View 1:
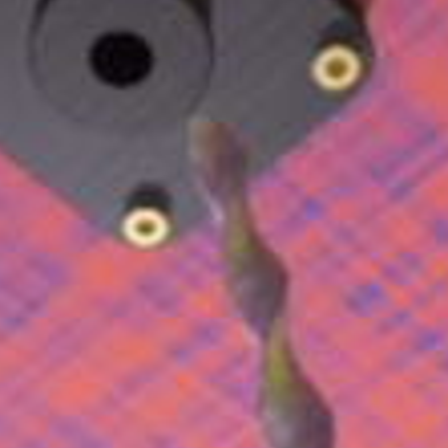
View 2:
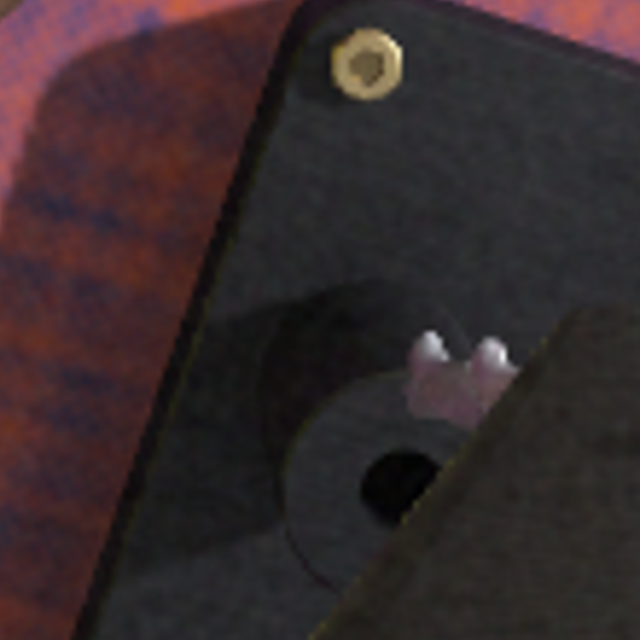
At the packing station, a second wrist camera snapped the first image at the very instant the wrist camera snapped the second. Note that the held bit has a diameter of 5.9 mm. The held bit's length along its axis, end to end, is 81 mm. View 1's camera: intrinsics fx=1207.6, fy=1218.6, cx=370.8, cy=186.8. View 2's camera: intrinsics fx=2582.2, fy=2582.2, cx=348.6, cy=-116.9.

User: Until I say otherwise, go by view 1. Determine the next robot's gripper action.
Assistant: Tilt the held bit's tail end 11° left and 14° toward the camera, pivoting on its leading end. Shift the held bit 9 mm left and 5 mm toward the camera. Then push it straight in.
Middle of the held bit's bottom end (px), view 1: (212, 130)
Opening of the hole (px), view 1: (121, 59)
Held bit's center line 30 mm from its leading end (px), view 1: (286, 383)
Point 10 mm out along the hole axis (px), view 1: (116, 110)
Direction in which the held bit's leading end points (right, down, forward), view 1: [-0.29, -0.72, 0.64]
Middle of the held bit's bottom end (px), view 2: (425, 375)
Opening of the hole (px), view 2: (403, 492)
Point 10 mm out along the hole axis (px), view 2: (422, 547)
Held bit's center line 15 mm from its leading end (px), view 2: (486, 386)
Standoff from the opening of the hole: 4 mm
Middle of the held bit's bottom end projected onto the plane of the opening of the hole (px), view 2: (416, 354)
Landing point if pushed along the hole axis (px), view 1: (211, 107)

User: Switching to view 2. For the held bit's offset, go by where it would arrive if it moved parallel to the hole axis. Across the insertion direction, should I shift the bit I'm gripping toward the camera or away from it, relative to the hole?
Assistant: I should shift it away from the camera.

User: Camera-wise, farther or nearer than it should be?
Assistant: Nearer

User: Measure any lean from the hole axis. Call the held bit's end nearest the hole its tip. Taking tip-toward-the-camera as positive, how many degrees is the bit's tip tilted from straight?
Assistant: -13 degrees

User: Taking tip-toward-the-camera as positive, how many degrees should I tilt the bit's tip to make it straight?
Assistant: 13 degrees
